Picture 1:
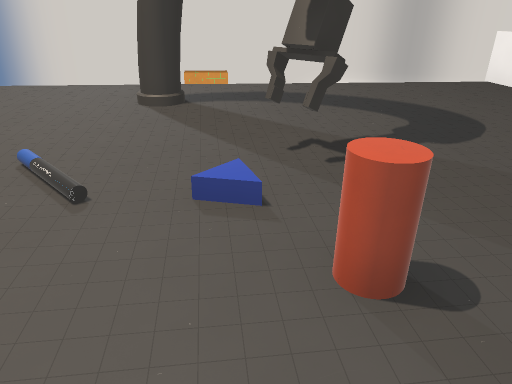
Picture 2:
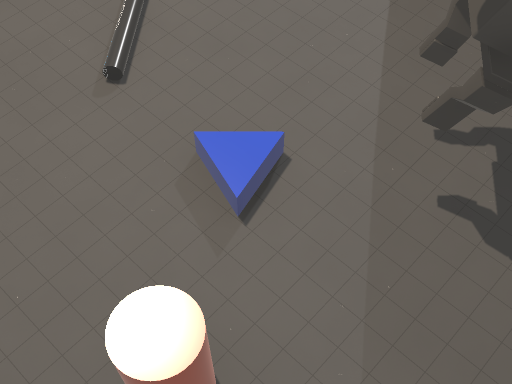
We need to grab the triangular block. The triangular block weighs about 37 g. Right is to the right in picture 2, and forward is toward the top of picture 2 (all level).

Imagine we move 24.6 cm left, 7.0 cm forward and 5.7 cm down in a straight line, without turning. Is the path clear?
No
